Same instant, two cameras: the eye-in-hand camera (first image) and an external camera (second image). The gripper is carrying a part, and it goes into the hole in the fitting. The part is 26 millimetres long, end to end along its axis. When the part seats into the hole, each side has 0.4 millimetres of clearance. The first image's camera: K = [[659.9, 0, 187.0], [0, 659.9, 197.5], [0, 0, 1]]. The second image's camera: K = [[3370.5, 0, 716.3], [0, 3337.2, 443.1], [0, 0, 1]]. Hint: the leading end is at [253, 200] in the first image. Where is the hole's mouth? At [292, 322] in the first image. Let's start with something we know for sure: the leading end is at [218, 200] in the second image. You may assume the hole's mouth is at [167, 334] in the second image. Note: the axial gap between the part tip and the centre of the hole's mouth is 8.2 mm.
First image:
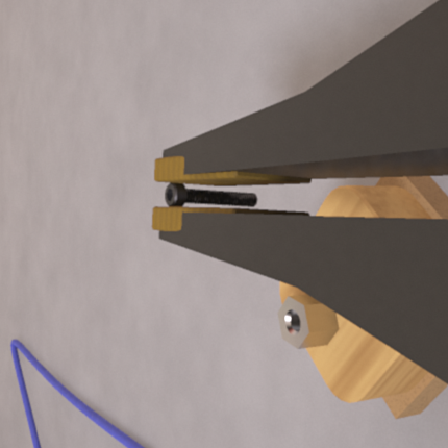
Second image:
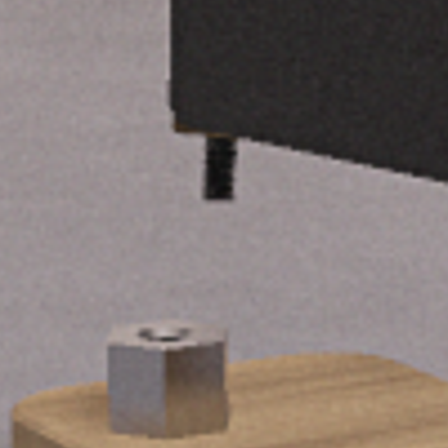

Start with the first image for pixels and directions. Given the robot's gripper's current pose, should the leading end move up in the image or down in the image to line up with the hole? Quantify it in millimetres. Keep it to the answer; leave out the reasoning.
Down, 33.3 mm
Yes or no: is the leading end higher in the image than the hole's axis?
Yes
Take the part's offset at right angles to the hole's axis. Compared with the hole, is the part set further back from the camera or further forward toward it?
Further back
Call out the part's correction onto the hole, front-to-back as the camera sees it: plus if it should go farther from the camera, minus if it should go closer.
-2.6 mm
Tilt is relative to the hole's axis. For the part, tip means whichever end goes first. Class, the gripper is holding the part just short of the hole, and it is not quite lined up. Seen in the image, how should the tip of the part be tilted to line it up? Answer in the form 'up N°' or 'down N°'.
up 3°
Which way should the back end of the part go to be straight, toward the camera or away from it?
Away from the camera, by 3°.
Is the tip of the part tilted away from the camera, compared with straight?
Yes
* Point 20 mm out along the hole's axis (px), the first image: [229, 329]
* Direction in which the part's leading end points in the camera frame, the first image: [0.86, 0.05, 0.51]
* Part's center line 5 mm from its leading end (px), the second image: [219, 157]
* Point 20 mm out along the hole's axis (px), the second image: [161, 151]
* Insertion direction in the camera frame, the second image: [-0.01, 0.96, 0.26]
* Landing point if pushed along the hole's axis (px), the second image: [220, 268]
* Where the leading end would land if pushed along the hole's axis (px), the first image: [278, 200]
